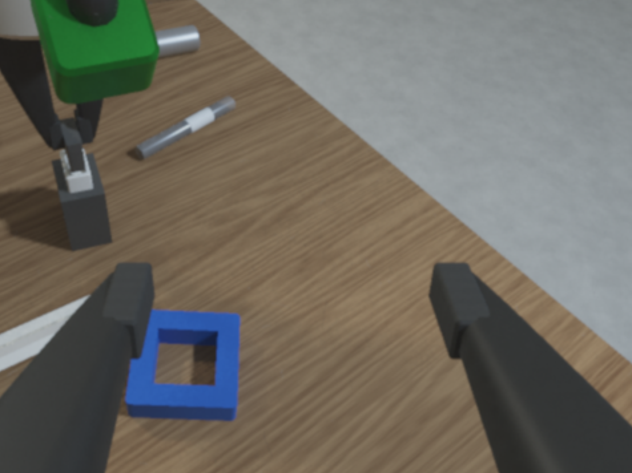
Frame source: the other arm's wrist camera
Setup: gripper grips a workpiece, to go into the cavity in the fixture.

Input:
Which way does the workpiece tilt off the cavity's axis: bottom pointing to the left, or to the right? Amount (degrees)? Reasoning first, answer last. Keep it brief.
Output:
Bottom at (74, 158)
20 mm back along its center line: (70, 131)
If it were straight, that would be at (69, 127)
The difference has a component of 0.3 px to the right
At about 2.26 px/mm, that's 0.3 / 2.26 = 0.1 mm
Its back end leans asin(0.1 / 20) = 0° that way
So: 0 degrees
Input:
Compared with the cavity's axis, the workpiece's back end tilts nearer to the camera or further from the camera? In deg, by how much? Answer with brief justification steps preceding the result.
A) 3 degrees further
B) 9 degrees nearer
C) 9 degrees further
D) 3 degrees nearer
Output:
If it were straight, the workpiece would be seen about 47° from end-on
It's seen about 38° from end-on
Its back end leans 47 - 38 = 9° nearer to the camera, so its bottom points further from the camera
So: B
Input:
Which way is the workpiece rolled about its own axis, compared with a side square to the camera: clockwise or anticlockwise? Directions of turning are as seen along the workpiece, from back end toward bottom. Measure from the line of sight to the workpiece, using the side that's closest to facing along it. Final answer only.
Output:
anticlockwise
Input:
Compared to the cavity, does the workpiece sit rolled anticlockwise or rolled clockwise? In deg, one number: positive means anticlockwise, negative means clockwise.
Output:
3
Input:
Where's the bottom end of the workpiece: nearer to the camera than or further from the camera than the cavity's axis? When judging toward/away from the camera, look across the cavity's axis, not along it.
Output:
nearer
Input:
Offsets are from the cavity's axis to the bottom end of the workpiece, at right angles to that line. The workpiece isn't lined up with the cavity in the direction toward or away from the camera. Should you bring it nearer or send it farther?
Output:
Farther
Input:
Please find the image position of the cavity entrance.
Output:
(74, 162)
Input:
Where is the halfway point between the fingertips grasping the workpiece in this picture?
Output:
(71, 142)
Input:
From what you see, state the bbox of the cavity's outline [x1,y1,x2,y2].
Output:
[63, 148, 86, 175]
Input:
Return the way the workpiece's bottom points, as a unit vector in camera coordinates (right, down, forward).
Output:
[-0.13, 0.53, 0.84]
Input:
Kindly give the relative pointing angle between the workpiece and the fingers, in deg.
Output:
10
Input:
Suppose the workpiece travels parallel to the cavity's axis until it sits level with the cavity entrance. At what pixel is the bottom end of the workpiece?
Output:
(76, 166)
